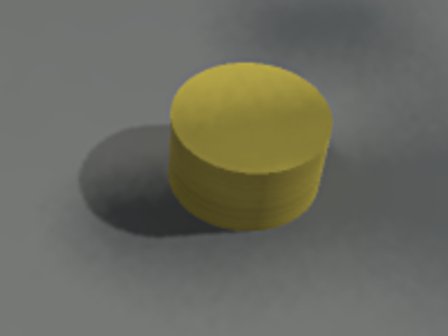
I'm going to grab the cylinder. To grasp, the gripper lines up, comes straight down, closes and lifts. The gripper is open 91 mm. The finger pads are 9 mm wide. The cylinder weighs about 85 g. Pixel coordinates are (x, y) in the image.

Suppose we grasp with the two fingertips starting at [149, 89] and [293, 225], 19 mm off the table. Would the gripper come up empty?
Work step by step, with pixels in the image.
Way in: clear.
The fingers overlap it by 13 mm from their tips.
Width at the pads: 57 mm
Once gripped, the pads press on it about 20° from head-on.
Weight: about 85 g
Center of mass: [247, 145], 14 mm horizontally from the middle of where it's gripped
The pads can hold that.
Answer: No
